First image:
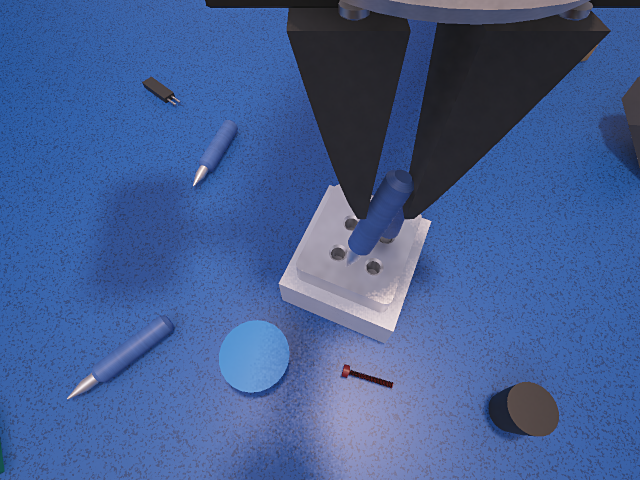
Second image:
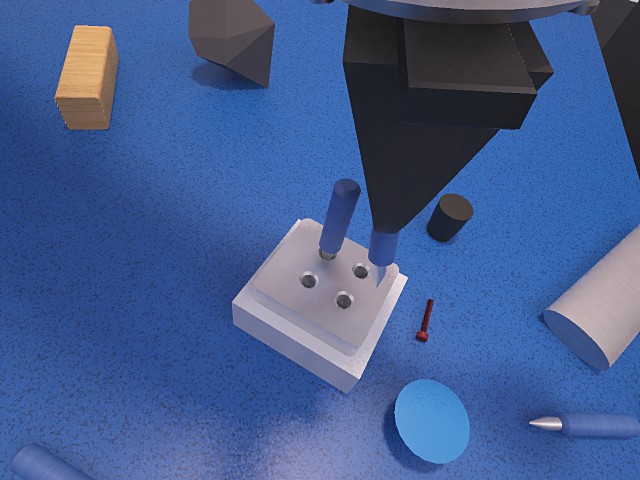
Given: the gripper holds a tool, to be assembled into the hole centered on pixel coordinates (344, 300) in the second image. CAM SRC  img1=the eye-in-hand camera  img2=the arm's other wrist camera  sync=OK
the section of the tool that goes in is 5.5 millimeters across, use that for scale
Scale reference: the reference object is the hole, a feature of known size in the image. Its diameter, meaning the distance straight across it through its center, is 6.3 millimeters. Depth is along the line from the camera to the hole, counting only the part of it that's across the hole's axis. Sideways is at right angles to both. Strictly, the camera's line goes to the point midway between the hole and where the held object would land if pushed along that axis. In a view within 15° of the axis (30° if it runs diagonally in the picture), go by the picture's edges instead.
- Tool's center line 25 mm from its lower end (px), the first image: (369, 230)
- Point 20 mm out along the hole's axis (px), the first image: (340, 230)
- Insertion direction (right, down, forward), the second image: [-0.15, 0.58, 0.80]
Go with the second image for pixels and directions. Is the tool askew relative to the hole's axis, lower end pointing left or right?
Right
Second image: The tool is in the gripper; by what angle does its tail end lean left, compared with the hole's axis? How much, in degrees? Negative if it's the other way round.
+14
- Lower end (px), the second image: (375, 287)
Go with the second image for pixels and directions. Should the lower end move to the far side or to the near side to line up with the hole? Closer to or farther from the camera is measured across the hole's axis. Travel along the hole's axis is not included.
Near side
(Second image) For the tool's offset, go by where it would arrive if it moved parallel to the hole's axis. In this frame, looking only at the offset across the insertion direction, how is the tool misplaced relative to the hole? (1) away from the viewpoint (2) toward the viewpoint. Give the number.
1
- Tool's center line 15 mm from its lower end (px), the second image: (380, 258)
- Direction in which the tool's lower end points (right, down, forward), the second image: [-0.03, 0.79, 0.62]
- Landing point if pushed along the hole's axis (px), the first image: (344, 275)
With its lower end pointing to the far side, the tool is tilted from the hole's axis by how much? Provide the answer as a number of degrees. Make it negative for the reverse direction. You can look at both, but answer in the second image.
-11
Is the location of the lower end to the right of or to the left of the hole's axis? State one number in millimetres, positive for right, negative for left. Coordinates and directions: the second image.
+8.9
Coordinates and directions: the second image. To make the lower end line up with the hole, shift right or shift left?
Left
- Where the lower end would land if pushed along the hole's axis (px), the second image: (369, 298)
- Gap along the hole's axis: 9.2 mm
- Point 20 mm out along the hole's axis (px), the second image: (355, 275)
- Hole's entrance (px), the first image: (338, 252)
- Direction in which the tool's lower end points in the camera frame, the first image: [-0.27, 0.57, 0.78]
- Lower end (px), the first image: (346, 266)
